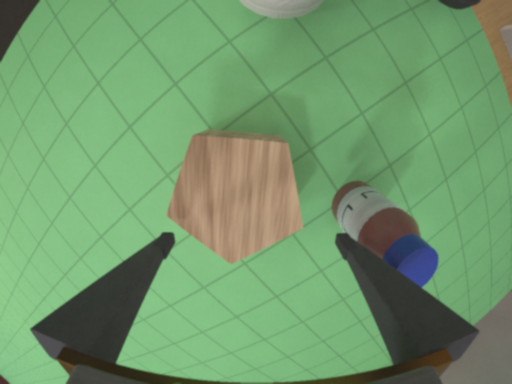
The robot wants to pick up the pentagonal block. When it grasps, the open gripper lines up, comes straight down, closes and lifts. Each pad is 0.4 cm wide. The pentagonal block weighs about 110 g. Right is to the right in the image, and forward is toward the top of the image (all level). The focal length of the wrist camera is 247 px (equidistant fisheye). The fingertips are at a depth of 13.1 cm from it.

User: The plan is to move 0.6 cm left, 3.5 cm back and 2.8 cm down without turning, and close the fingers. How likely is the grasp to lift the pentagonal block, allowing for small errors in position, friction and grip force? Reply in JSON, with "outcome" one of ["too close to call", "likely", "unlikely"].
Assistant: {"outcome": "unlikely"}

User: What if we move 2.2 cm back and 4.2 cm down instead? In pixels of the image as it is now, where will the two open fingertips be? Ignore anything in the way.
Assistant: (195, 236) and (315, 237)

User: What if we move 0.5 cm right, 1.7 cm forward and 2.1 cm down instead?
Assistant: (190, 195) and (336, 196)

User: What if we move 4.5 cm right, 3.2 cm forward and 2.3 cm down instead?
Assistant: (256, 171) and (394, 174)
